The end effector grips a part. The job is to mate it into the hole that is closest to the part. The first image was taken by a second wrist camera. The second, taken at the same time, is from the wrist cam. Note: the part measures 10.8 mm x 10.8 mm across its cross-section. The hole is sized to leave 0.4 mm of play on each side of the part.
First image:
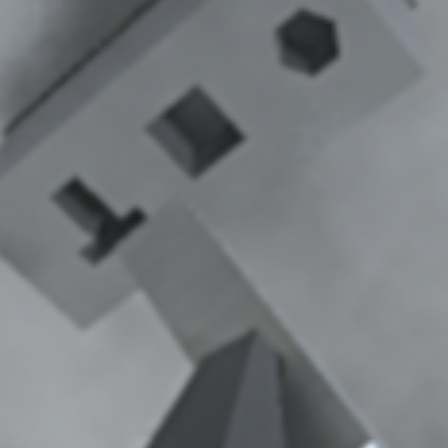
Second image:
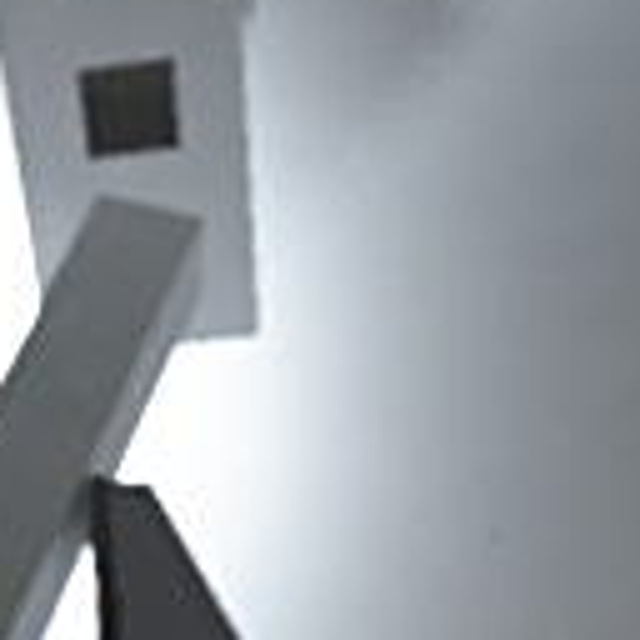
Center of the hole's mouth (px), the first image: [195, 133]
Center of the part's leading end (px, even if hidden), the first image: [167, 241]
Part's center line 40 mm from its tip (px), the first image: [316, 444]
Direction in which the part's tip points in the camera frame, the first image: [-0.50, -0.60, 0.63]
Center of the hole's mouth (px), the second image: [129, 109]
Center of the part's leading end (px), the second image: [152, 241]
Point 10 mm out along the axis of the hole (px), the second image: [135, 141]
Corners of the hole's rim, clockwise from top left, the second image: [76, 69], [173, 56], [181, 148], [87, 160]
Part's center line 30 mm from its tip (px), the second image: [37, 475]
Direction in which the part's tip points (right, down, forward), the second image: [0.38, -0.75, 0.55]
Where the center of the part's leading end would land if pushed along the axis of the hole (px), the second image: [129, 109]
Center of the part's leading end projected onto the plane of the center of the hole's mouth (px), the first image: [195, 133]
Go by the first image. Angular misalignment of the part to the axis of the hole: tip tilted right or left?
Left
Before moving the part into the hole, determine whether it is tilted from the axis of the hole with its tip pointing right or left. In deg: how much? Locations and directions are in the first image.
Left, 30.9°
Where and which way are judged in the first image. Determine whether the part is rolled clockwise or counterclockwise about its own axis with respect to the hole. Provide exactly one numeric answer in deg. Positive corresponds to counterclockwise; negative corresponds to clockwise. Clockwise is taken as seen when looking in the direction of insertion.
-7.7
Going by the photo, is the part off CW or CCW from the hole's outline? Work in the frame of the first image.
It's off 7.7° CW.
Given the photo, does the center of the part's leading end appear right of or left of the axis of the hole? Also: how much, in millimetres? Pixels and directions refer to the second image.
0.0 mm
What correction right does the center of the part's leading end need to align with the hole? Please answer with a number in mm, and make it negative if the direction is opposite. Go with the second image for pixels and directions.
0.0
